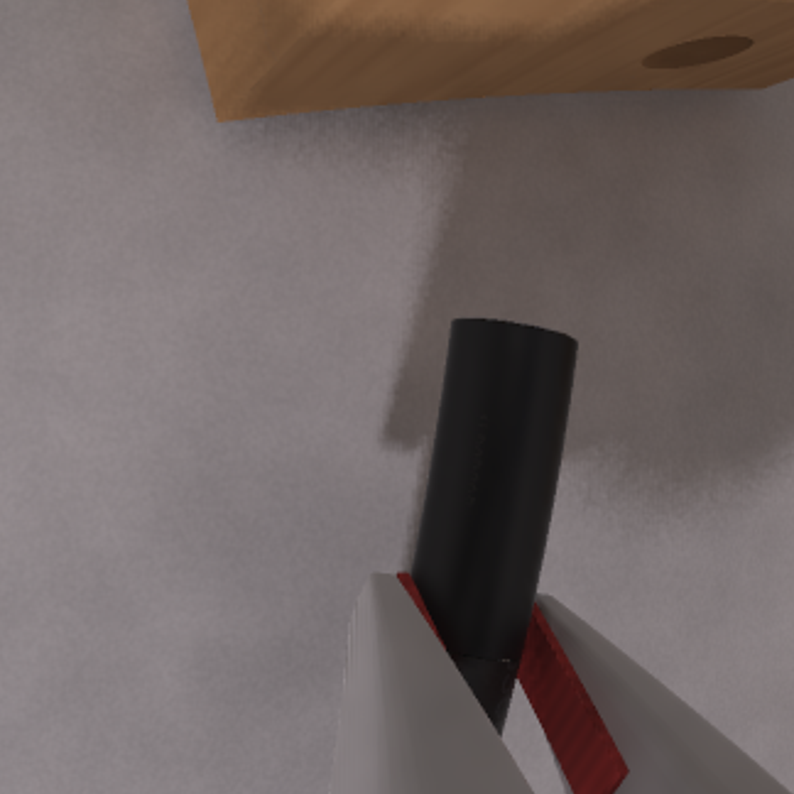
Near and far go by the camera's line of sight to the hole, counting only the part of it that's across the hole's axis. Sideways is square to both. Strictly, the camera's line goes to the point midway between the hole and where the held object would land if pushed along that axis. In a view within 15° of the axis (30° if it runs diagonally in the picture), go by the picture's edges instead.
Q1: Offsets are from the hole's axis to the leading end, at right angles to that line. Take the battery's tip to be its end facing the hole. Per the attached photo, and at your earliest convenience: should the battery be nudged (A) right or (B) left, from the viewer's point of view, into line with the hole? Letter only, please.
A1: A

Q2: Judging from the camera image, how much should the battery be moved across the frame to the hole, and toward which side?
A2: 28.9 mm toward the right

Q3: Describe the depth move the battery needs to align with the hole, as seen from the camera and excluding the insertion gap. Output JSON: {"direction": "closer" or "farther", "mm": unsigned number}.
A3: {"direction": "farther", "mm": 24.3}

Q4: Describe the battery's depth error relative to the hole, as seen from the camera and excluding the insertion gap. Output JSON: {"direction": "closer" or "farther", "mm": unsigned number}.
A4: {"direction": "closer", "mm": 24.3}

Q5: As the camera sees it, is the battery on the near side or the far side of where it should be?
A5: the near side

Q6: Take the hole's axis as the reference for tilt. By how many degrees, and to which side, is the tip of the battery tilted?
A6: 16° to the right
